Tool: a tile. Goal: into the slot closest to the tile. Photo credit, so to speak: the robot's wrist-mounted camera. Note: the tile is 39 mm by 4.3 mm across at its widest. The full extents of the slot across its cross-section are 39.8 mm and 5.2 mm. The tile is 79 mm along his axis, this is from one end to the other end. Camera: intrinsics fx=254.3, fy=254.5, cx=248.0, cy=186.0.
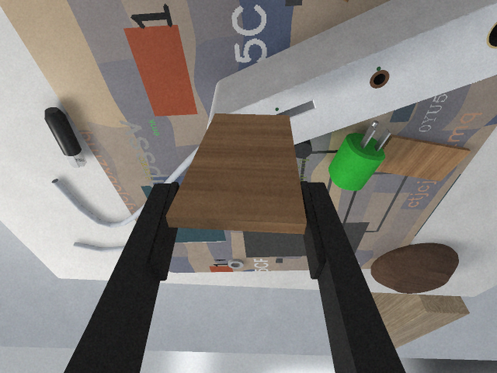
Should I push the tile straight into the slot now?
Not yet. Swing the tile's rear end 2 deg right and 10 deg away from the camera, pivoting on its tip. Turn it 24 deg counterclockwise, as seen from its rear end. Move the tile 15.8 mm right and 9.2 mm away from the camera. Then push it straight in.
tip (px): [251, 118]
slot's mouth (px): [280, 117]
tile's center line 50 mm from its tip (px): [244, 168]
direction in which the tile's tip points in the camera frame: [0.07, -0.59, 0.80]
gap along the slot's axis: 12.7 mm
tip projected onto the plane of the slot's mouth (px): [251, 106]
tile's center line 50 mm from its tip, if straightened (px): [252, 185]
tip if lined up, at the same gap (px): [282, 129]
